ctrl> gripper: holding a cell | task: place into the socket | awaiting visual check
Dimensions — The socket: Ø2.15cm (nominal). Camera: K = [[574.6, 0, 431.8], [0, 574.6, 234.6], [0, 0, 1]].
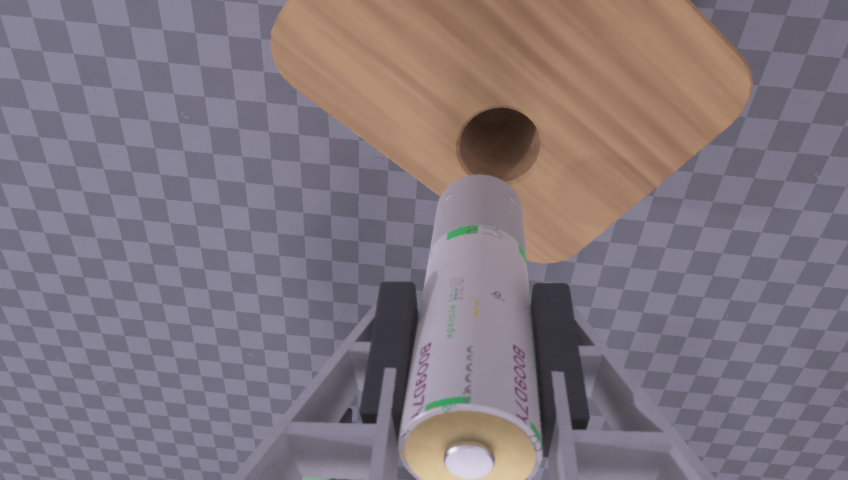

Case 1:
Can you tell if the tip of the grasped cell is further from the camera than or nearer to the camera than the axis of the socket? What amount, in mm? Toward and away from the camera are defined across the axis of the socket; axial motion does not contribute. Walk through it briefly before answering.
Tip at [479, 212], socket at [499, 147]
Gap along the axis ≈ 18.7 mm
Pushed straight in, it lands at [479, 177]
Its miss has a component of 28.6 px further from the camera
Scale that way ≈ 3.37 px/mm
Offset = 28.6 / 3.37 = 8.5 mm
=> 8.5 mm further

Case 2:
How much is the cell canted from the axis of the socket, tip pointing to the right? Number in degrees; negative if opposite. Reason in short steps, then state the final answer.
Tip at [479, 212]
50 mm back along its center line: [473, 357]
If it were straight, that would be at [481, 357]
The difference has a component of 7.7 px to the left
At about 5.77 px/mm, that's 7.7 / 5.77 = 1.3 mm
Its back end leans asin(1.3 / 50) = 1° that way, so its tip points to the right
=> +1
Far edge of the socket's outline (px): [500, 183]
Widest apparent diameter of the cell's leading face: 85 px
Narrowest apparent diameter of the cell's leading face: 73 px
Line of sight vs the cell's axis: 30°
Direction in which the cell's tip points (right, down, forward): [0.09, -0.54, 0.84]
